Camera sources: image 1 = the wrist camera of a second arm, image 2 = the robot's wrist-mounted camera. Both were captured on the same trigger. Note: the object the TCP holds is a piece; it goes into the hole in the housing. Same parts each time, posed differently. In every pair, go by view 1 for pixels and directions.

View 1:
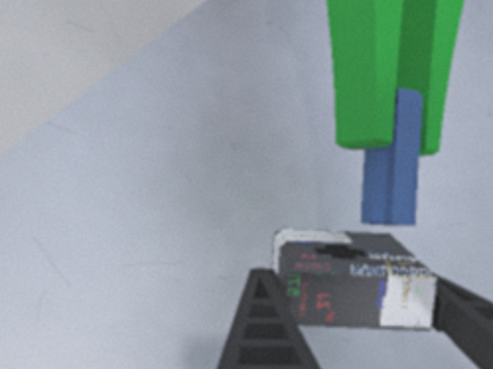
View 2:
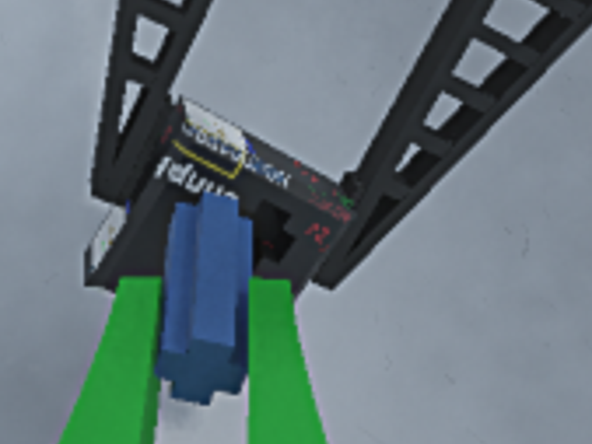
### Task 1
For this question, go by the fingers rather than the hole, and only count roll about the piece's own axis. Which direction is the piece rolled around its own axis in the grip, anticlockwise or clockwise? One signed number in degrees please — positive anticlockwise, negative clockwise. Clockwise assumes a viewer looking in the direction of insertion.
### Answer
-17.1
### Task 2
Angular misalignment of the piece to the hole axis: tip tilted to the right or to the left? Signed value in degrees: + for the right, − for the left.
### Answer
3.2
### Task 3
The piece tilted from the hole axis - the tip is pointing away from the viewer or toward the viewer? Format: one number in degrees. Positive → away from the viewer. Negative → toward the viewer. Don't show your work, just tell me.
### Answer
-14.9
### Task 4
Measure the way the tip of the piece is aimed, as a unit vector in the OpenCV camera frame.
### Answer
[-0.06, 1.00, -0.04]

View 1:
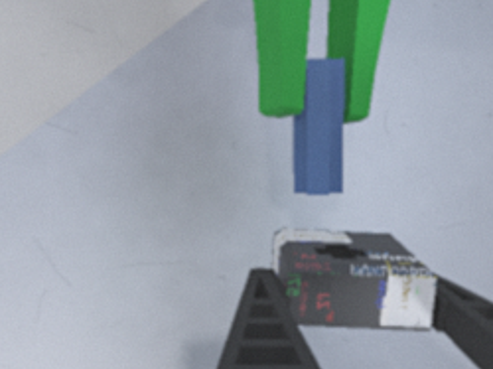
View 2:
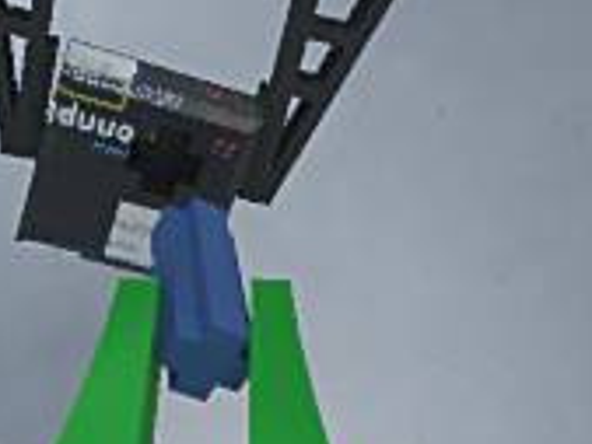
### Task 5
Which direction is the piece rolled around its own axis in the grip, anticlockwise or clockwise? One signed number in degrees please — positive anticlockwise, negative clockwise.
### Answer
-29.6
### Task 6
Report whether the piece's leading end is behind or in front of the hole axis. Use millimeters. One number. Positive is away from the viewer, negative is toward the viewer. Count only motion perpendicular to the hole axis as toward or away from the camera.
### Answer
3.5
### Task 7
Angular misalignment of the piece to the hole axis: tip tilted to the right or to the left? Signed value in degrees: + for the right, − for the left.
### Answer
5.0
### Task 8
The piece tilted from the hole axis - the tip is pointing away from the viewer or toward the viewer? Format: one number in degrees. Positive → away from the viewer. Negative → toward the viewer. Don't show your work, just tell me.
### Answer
-3.7
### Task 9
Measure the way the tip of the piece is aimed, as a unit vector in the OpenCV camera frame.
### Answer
[0.02, 0.99, 0.15]
